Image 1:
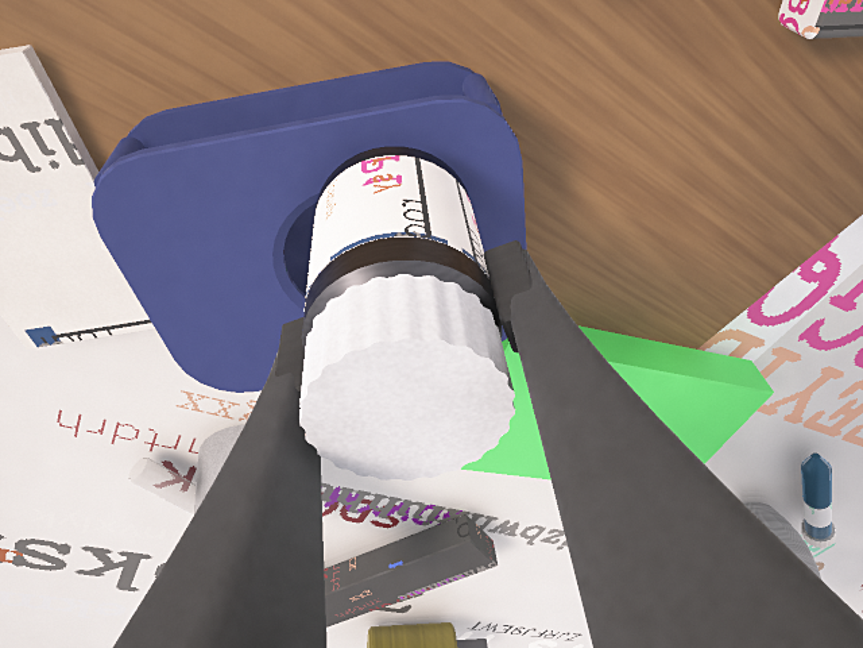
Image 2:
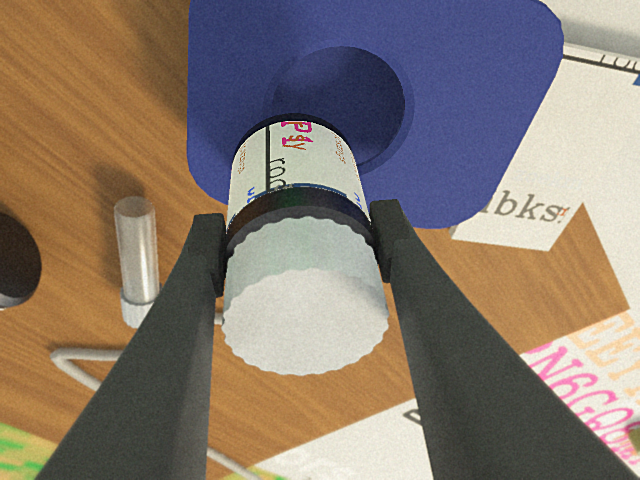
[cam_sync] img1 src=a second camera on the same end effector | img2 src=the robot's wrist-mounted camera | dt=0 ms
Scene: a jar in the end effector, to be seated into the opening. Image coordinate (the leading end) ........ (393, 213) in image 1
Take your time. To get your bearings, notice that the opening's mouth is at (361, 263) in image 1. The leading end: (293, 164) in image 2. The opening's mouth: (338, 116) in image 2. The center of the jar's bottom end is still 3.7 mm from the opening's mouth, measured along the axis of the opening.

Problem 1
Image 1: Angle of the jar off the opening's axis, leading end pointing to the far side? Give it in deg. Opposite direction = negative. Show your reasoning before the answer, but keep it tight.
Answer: Leading end at (393, 213)
30 mm back along its center line: (401, 318)
If it were straight, that would be at (405, 317)
The difference has a component of 1.0 px to the far side
At about 5.09 px/mm, that's 1.0 / 5.09 = 0.2 mm
Its rear end leans asin(0.2 / 30) = 0° that way
=> 0

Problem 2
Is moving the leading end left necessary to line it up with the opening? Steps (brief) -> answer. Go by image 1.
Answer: Leading end at (393, 213), opening at (361, 263)
Gap along the axis ≈ 3.7 mm
Pushed straight in, it lands at (392, 203)
Its miss has a component of 35.3 px right
Scale that way ≈ 5.05 px/mm
Offset = 35.3 / 5.05 = 7.0 mm
=> Yes

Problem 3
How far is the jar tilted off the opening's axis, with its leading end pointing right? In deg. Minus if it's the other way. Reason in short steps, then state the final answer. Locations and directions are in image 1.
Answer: Leading end at (393, 213)
30 mm back along its center line: (401, 318)
If it were straight, that would be at (405, 317)
The difference has a component of 3.6 px left
At about 6.67 px/mm, that's 3.6 / 6.67 = 0.5 mm
Its rear end leans asin(0.5 / 30) = 1° that way, so its leading end points right
=> +1

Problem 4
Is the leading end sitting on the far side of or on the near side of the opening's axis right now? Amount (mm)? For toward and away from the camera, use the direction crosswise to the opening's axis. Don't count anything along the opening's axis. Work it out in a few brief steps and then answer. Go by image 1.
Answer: Image 1: leading end at (393, 213), opening at (361, 263)
Image 2: leading end at (293, 164), opening at (338, 116)
Let g be the gap along the axis, d the offset away from image 1's camera, and s the offset to the right in image 1
s ≈ 7.0 mm
In image 1 it looks -9.0 mm out along the axis: 0.57 g + 0.82 d - 0.04 s = -9.0
In image 2 it looks 8.6 mm out along the axis: 0.46 g - 0.76 d - 0.46 s = 8.6
Solving: g = 3.8 mm, d = -13.3 mm
=> Near side, 13.3 mm

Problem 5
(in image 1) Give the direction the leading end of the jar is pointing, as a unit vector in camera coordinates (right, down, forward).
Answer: [-0.08, -0.66, 0.75]

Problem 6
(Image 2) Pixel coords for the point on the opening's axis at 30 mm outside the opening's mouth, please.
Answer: (354, 191)

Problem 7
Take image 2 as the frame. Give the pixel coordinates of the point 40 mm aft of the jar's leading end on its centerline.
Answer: (303, 286)

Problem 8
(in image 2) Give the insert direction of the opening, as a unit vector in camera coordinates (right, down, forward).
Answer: [-0.07, -0.66, 0.75]

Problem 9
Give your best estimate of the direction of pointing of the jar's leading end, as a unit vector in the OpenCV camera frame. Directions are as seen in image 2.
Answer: [-0.08, -0.66, 0.75]

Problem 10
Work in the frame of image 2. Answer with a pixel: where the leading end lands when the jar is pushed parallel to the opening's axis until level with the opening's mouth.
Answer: (293, 156)
